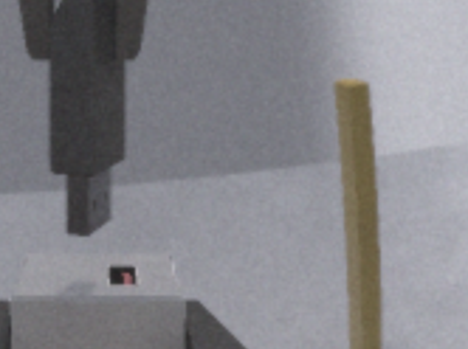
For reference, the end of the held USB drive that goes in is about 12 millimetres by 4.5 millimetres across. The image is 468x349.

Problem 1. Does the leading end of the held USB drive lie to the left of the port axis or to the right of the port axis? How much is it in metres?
left, 0.006 m

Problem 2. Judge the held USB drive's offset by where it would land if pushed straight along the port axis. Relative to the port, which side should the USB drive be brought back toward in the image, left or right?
Right

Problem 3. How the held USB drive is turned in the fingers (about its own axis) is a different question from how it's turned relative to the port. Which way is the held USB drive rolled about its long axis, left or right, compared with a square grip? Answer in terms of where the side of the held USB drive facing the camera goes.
left

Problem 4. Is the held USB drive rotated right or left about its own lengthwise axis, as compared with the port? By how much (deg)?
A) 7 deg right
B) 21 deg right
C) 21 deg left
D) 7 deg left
C

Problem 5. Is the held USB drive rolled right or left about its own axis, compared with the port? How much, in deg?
left, 21 deg

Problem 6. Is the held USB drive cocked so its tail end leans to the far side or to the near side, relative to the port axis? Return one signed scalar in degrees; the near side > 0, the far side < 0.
+3

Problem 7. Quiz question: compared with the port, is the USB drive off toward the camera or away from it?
Away from it

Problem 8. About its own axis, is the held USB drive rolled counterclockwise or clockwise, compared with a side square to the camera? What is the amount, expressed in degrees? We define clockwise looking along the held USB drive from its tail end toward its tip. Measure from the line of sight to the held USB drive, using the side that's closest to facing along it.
clockwise, 22 deg

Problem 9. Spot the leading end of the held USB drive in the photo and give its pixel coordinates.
x=89, y=227

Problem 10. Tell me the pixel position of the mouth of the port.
x=122, y=276

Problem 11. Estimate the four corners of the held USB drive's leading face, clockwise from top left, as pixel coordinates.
x=66, y=234, x=90, y=218, x=111, y=220, x=88, y=237

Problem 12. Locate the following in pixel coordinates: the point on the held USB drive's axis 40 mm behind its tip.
x=89, y=16

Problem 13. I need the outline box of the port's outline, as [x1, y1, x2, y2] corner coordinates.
[108, 266, 137, 286]

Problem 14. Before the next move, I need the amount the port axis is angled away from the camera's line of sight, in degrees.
72 deg

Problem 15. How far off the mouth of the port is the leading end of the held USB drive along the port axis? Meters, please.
0.009 m

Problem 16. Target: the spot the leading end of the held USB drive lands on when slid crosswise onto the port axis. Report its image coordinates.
x=122, y=232

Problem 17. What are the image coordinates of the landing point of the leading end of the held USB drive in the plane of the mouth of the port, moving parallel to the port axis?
x=89, y=269

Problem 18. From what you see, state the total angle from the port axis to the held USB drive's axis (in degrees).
3 deg
